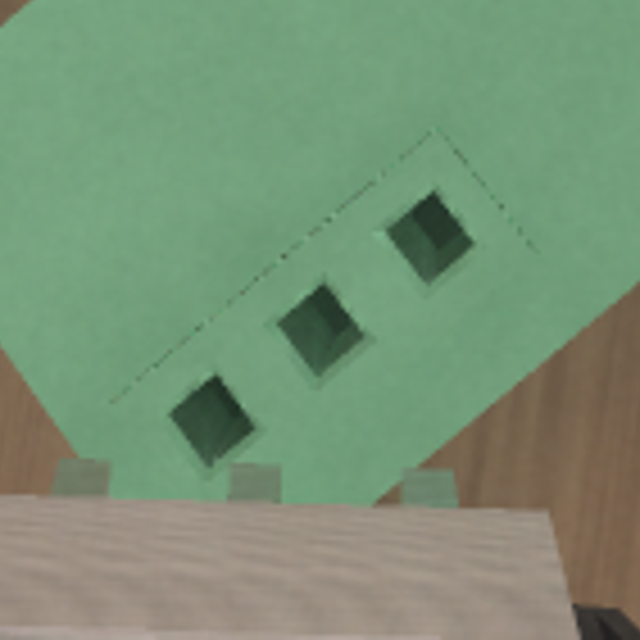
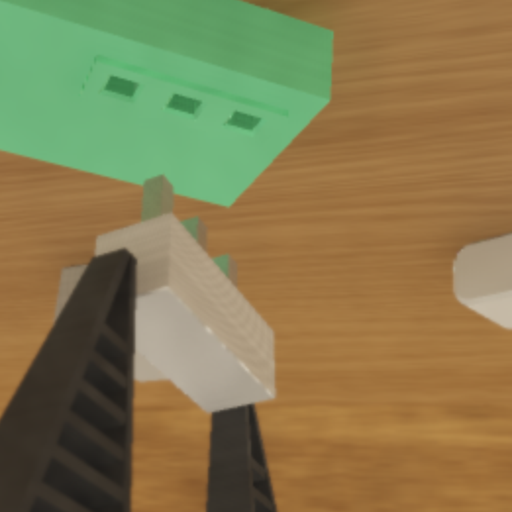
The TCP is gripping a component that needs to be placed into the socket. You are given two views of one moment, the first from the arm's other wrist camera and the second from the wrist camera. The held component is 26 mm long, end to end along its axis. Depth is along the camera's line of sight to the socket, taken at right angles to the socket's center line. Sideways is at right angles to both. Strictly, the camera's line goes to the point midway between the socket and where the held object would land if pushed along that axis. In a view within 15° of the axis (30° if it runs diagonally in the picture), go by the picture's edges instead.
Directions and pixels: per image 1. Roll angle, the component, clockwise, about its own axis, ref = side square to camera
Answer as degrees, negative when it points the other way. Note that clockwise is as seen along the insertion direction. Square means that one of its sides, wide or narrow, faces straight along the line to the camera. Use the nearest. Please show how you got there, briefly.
Across its leading end, its midline runs from (58, 483) to (452, 495)
Square to the camera, that would run from (58, 480) to (452, 498)
So it's rolled about 1° anticlockwise
So: -1
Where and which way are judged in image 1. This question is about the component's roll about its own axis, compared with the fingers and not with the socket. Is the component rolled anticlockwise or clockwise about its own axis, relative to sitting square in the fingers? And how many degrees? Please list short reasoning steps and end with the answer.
Across its leading end, its midline runs from (58, 483) to (452, 495)
Square in the fingers, that would run from (58, 480) to (452, 498)
So it's rolled about 1° anticlockwise
So: anticlockwise, 1°
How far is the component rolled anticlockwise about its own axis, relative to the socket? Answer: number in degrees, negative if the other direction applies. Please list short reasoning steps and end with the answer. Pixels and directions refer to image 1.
Across its leading end, its midline runs from (58, 483) to (452, 495)
Matched to the socket, that would run from (106, 614) to (404, 363)
So it's rolled about 42° clockwise
So: -42
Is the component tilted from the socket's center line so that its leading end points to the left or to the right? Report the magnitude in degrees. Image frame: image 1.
left, 13°
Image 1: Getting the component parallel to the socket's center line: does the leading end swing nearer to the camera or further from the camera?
further
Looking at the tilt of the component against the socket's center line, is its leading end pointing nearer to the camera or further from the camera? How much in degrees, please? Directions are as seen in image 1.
nearer, 5°
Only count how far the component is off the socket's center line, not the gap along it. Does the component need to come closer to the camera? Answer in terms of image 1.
Yes.
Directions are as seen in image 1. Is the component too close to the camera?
No.
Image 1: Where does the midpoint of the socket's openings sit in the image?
(319, 332)
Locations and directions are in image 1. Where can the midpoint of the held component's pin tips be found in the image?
(255, 489)
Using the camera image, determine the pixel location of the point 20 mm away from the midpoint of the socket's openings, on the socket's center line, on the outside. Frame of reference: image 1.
(278, 409)
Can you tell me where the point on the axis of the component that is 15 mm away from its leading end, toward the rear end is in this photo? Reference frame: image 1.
(251, 623)
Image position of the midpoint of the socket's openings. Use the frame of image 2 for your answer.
(184, 107)
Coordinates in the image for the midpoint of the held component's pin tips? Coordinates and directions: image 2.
(193, 224)
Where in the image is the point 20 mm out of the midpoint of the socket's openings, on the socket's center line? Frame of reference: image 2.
(173, 204)
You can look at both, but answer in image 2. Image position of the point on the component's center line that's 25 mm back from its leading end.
(190, 349)
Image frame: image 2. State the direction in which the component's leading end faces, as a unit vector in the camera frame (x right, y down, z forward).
[0.00, -0.82, 0.57]
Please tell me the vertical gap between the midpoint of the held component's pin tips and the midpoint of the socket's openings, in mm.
24.2 mm
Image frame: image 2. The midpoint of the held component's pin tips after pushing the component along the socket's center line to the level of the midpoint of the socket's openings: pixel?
(205, 105)
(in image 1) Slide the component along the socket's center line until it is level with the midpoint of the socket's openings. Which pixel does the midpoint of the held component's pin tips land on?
(307, 382)
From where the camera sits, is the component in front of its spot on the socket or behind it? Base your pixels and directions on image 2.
in front
